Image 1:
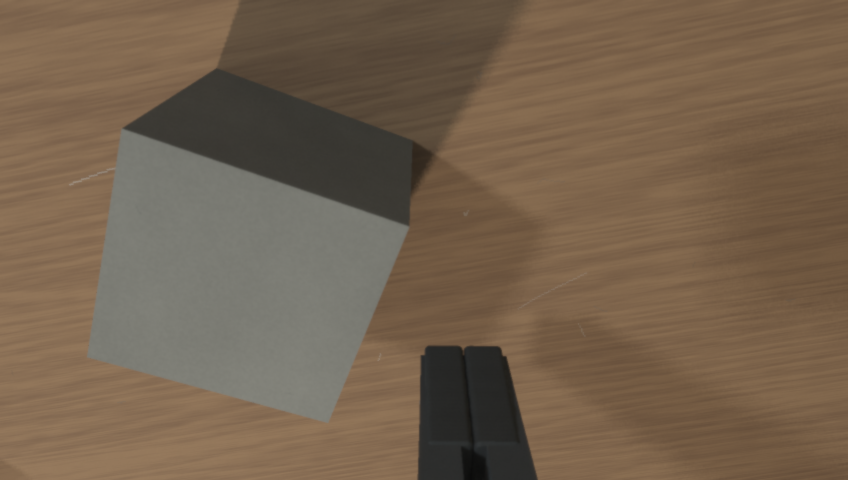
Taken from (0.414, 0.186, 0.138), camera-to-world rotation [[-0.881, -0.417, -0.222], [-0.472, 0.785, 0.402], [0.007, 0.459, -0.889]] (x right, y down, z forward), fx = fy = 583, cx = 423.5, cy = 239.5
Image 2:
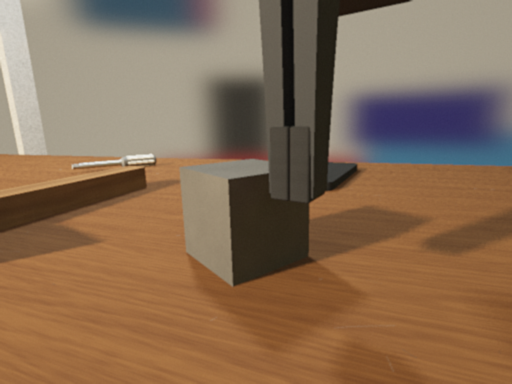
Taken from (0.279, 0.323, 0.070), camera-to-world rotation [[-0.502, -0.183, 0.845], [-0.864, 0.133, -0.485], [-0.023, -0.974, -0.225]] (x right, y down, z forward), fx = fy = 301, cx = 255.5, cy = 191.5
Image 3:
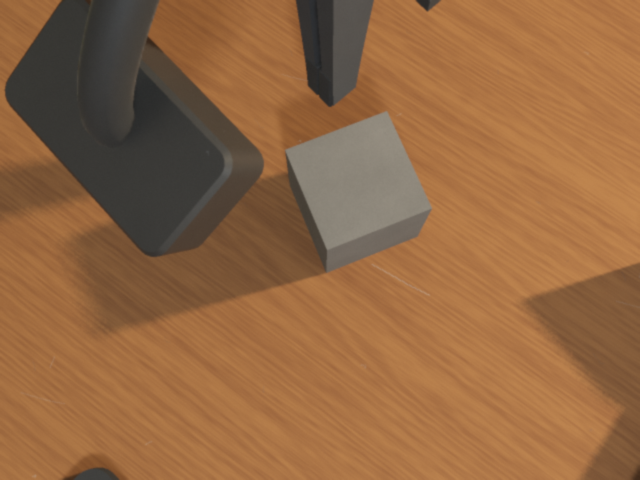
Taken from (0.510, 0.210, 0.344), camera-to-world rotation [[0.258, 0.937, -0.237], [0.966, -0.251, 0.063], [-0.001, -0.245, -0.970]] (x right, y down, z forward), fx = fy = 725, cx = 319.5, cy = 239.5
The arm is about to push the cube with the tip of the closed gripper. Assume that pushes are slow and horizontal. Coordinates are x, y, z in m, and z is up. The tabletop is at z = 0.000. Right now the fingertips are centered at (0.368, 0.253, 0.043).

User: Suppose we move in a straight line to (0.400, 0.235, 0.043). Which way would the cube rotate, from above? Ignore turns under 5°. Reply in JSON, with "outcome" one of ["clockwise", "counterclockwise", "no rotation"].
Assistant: {"outcome": "counterclockwise"}

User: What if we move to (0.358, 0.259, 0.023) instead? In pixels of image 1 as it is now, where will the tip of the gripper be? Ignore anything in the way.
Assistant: (480, 353)

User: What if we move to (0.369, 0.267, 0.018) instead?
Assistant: (425, 345)

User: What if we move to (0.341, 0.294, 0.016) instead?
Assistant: (466, 445)

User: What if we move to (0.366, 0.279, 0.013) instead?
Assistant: (413, 371)

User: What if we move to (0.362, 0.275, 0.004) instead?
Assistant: (433, 344)
